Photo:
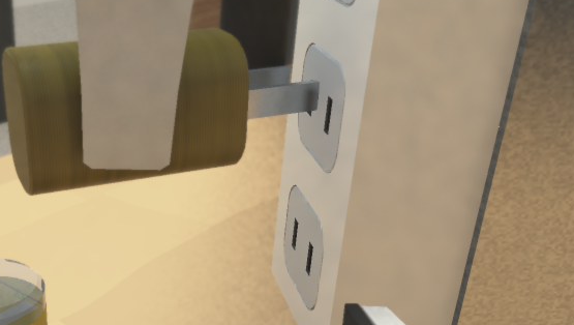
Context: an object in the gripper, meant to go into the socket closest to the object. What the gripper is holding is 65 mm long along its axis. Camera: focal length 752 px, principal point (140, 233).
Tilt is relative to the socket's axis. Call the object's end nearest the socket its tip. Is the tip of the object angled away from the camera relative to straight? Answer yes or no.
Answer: yes
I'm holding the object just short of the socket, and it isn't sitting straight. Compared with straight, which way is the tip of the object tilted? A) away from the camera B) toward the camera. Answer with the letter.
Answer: A
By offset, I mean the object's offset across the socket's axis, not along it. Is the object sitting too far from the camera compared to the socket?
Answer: Yes
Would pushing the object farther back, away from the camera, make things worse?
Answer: Yes
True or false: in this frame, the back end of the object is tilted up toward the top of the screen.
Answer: False
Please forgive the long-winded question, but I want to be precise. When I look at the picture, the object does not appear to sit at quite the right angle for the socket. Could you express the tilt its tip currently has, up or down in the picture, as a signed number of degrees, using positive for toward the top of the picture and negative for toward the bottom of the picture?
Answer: +6°
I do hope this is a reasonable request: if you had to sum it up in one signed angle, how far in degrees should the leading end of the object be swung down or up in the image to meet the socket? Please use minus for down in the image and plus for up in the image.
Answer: -6°
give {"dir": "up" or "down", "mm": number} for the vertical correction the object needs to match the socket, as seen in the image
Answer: {"dir": "down", "mm": 4.3}
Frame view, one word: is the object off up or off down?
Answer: up
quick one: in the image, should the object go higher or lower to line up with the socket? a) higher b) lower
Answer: b
